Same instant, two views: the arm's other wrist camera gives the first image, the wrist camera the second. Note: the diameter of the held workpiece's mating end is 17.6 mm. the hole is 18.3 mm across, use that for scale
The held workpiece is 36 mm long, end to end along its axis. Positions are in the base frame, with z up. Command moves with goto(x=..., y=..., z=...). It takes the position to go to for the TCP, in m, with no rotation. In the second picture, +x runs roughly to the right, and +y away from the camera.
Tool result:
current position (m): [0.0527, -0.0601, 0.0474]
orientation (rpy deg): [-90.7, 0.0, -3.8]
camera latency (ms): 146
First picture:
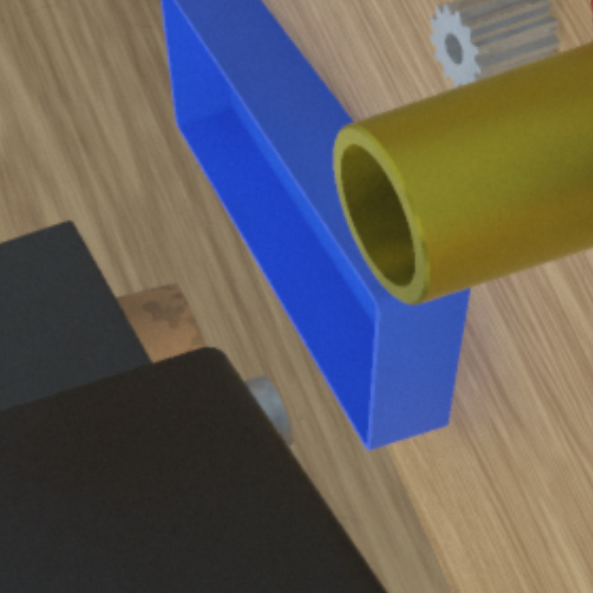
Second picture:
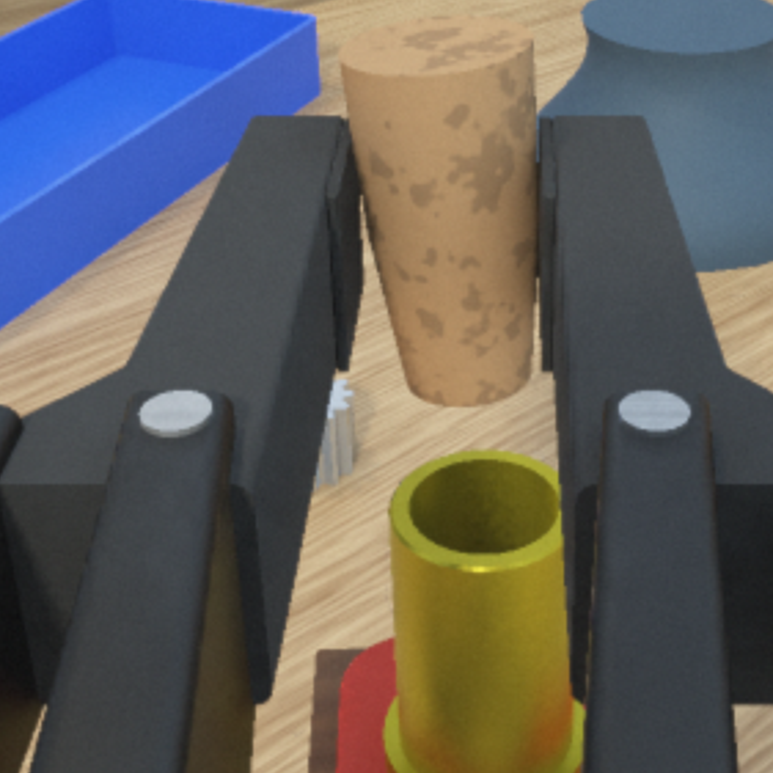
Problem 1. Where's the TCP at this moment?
[0.0527, -0.0601, 0.0474]
